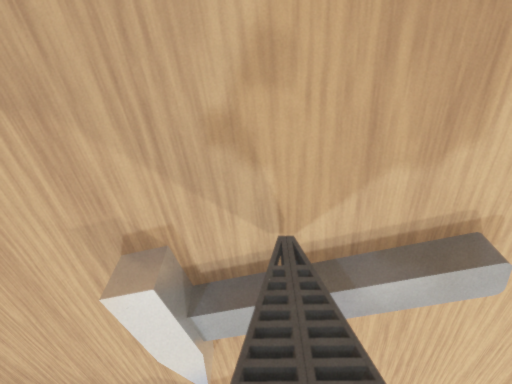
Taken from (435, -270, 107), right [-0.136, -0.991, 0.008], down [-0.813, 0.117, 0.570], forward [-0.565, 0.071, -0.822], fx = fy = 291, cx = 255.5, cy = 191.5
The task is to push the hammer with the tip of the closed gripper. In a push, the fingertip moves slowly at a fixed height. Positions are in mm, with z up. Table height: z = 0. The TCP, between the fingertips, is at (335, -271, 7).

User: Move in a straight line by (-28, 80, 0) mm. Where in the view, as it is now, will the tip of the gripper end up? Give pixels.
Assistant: (144, 294)

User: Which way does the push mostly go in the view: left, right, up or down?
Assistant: left

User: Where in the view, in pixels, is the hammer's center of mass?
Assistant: (186, 316)

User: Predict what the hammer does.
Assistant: It slides, and turns counterclockwise by about 35° (seen from above).

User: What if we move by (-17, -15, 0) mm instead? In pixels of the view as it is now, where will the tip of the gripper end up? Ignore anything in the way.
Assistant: (318, 263)

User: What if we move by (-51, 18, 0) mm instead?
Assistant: (262, 308)
